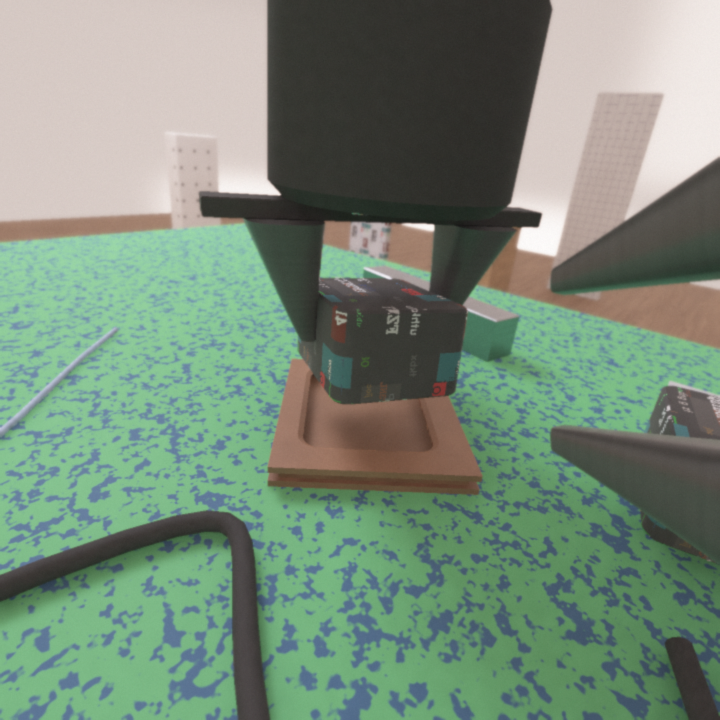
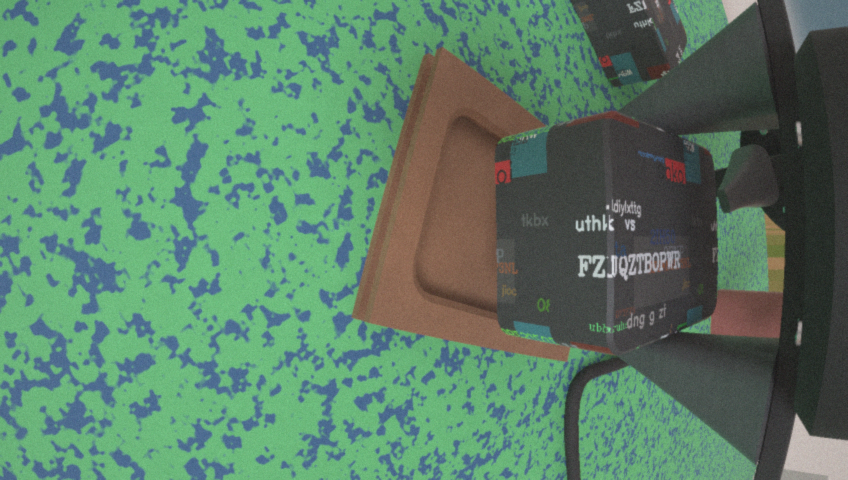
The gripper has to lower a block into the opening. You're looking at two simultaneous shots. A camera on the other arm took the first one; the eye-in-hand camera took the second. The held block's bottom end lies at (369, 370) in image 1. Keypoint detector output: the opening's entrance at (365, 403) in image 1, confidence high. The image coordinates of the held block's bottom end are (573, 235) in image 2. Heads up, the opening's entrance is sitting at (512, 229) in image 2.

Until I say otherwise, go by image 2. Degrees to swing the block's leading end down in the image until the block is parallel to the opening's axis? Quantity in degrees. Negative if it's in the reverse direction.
-1
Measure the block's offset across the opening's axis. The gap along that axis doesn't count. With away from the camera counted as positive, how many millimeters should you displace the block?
-4 mm
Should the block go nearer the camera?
Yes
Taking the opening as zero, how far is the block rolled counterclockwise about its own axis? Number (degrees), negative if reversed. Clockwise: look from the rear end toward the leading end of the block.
18
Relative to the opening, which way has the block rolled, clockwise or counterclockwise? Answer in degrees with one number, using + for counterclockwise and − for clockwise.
18
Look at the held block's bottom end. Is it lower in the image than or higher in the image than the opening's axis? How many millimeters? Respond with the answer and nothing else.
Lower, 2 mm
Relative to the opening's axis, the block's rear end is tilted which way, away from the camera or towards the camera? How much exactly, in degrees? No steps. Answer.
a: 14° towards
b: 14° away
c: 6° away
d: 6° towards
d
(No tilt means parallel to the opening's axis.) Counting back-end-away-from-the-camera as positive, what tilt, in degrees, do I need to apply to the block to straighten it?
6 degrees
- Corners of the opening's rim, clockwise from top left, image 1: (311, 368), (412, 374), (436, 450), (301, 443)
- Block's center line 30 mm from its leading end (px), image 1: (376, 296)
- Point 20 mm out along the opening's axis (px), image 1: (370, 361)
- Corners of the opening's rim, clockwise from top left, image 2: (458, 106), (577, 190), (552, 328), (413, 288)
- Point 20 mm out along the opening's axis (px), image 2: (569, 229)
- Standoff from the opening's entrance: 18 mm
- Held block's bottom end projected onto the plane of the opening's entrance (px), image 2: (521, 235)
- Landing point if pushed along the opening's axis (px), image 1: (365, 409)
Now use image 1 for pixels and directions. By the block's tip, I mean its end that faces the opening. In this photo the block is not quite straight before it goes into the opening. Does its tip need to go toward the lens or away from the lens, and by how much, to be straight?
Away from the lens, 6°
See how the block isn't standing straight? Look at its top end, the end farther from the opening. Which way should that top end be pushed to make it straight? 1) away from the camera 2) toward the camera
2
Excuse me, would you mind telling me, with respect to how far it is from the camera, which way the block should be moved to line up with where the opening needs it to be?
Farther from the camera
